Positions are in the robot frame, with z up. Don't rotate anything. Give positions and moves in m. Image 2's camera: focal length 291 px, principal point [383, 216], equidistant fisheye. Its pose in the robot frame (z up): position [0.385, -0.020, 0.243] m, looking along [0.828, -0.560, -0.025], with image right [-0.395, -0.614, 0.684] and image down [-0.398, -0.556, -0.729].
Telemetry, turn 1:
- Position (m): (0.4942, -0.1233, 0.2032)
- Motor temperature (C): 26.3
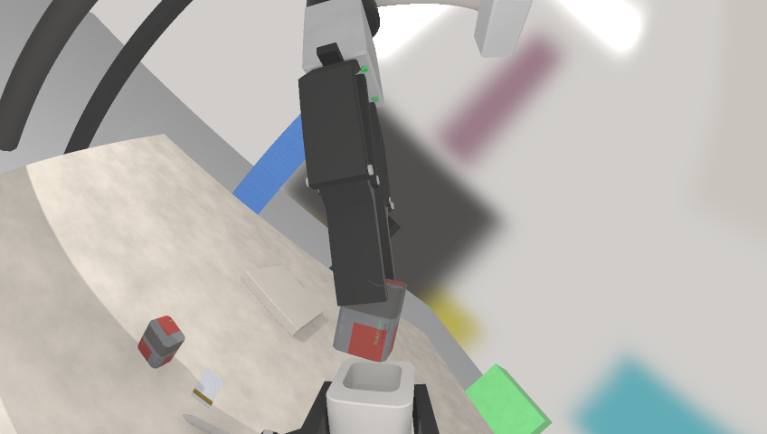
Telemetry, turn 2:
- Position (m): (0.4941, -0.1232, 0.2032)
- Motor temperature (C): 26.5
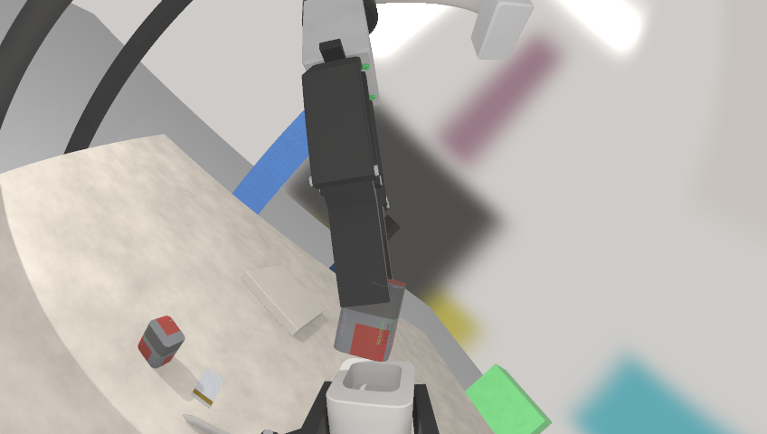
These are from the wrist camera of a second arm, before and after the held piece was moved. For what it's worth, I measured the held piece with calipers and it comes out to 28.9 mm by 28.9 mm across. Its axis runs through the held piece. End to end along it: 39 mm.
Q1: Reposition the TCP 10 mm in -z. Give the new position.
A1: (0.4941, -0.1232, 0.1932)
